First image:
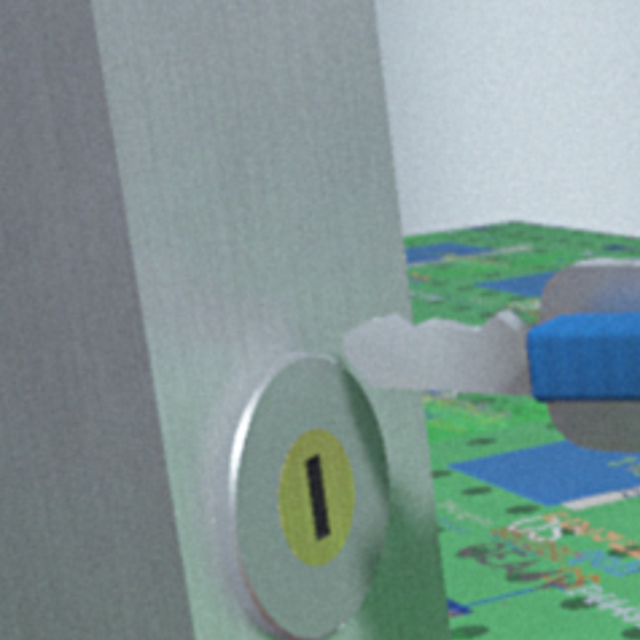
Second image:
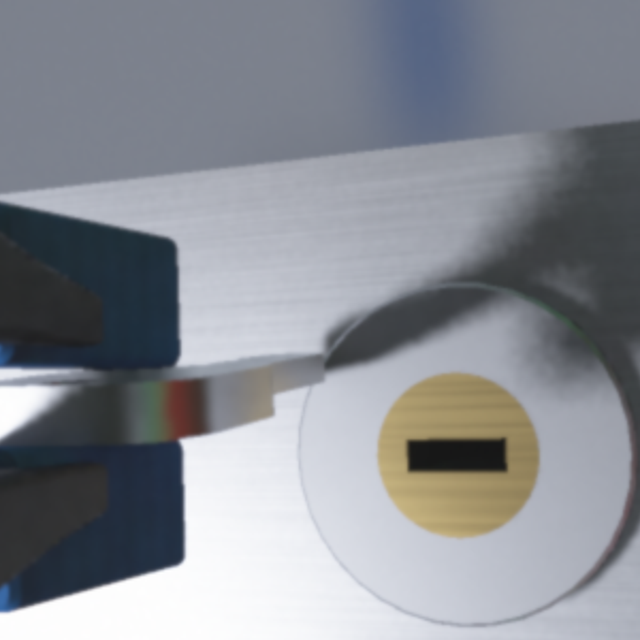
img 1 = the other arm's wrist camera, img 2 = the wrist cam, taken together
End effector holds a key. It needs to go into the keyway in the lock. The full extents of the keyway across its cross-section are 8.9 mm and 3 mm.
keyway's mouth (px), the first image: x=317, y=497
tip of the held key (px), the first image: x=351, y=343
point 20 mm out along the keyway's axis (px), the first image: x=486, y=502
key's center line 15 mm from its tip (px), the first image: x=472, y=349
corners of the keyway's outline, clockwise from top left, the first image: x=304, y=460, x=319, y=452, x=330, y=534, x=315, y=542
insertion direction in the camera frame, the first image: [-0.93, -0.04, 0.37]
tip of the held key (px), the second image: x=290, y=367
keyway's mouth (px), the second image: x=456, y=455
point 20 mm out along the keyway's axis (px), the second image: x=383, y=474
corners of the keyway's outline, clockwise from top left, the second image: x=406, y=439, x=506, y=437, x=507, y=472, x=407, y=472
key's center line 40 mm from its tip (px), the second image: x=65, y=411
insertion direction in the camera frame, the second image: [0.43, -0.02, 0.90]
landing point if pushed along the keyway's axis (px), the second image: x=296, y=367
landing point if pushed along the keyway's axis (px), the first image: x=340, y=343
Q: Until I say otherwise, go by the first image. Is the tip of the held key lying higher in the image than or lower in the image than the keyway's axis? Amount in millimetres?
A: higher, 16 mm
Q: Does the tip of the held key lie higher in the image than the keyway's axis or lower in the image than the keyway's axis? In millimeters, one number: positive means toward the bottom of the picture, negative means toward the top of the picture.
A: -16
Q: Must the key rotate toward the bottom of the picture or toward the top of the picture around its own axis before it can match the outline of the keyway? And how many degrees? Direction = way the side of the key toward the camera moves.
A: 0°
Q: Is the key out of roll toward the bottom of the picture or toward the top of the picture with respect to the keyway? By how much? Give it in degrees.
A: 0°
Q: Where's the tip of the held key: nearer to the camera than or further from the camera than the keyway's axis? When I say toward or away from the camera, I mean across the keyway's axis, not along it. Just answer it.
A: further
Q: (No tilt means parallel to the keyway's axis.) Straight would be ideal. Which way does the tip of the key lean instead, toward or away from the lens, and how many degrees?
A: Away from the lens, 3°
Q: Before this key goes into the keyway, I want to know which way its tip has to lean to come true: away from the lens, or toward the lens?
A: Toward the lens
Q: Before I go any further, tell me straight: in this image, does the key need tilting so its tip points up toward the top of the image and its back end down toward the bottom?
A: No
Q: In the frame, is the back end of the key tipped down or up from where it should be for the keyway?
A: down
